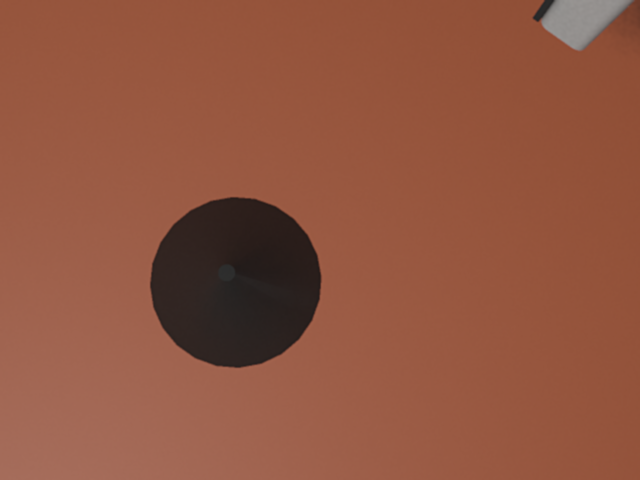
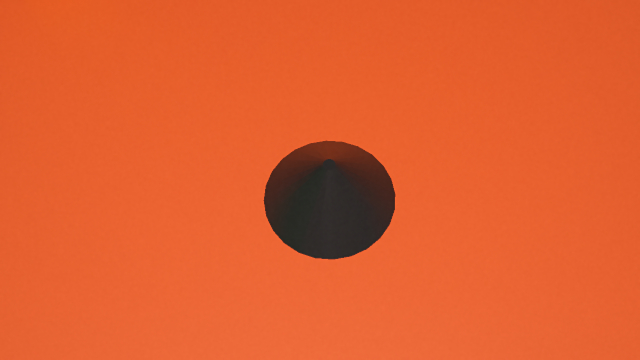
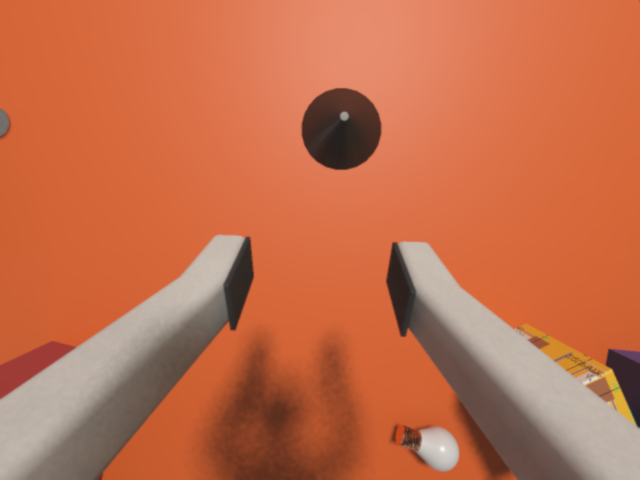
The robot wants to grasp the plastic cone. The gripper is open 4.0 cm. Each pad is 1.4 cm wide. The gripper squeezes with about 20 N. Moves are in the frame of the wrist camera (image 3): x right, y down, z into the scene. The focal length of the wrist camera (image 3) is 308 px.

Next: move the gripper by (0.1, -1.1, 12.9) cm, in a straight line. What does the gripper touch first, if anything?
Nothing

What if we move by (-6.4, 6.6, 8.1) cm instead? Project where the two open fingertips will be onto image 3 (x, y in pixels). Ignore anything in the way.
(168, 367) and (240, 370)

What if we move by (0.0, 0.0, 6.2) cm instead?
(280, 250) and (360, 253)

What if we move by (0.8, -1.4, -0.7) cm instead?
(277, 208) and (424, 213)

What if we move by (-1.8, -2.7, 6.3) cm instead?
(244, 196) and (324, 199)
